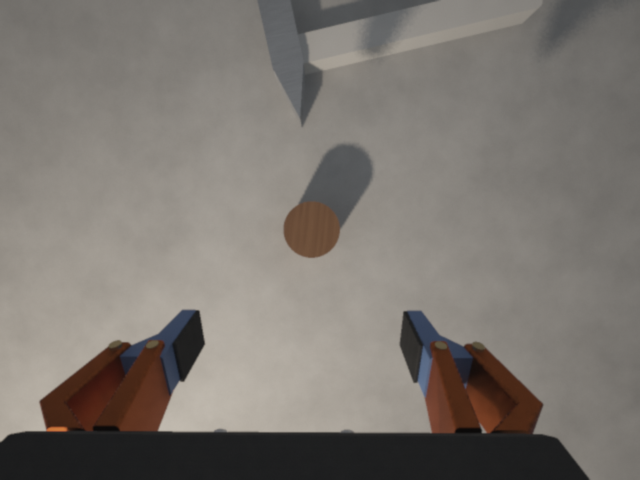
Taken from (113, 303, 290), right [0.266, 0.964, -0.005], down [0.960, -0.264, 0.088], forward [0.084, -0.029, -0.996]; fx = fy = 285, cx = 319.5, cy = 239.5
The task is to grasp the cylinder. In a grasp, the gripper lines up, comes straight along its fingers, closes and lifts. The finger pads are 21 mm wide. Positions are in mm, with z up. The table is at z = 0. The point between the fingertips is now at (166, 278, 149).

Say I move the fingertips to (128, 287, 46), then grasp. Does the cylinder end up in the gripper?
No

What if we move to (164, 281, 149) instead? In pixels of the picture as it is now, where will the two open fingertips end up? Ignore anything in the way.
(206, 322) and (404, 322)

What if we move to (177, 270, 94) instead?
(228, 314) and (372, 315)

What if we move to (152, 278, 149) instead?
(194, 300) and (394, 301)

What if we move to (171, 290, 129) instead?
(239, 316) and (413, 317)
